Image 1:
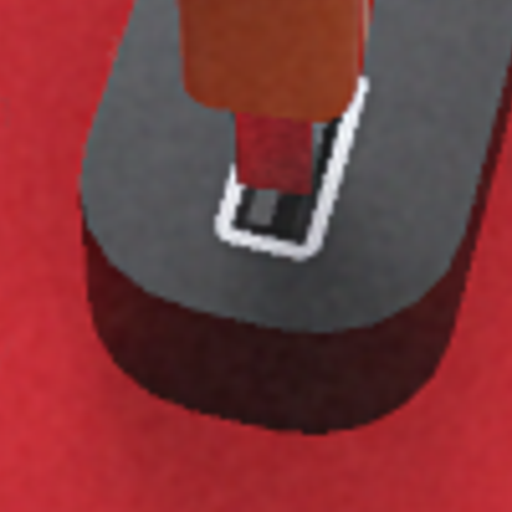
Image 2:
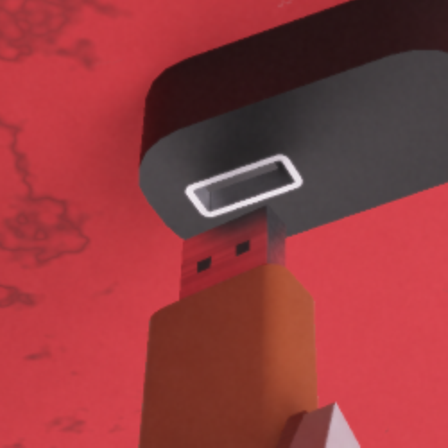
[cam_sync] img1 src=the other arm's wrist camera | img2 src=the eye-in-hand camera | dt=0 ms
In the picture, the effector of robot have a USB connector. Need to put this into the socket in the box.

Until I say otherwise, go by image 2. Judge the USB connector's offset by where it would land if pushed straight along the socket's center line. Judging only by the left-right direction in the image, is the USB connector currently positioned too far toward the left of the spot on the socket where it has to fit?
Yes
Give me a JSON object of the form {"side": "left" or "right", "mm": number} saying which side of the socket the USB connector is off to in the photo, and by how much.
{"side": "left", "mm": 1}
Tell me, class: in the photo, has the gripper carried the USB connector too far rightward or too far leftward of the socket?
It has carried it too far leftward.
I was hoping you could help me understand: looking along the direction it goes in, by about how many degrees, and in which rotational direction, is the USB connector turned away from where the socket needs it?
6° counterclockwise
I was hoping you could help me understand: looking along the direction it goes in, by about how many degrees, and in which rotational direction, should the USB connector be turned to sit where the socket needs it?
6° clockwise
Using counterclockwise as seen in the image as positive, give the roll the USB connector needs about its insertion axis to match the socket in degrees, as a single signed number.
-6
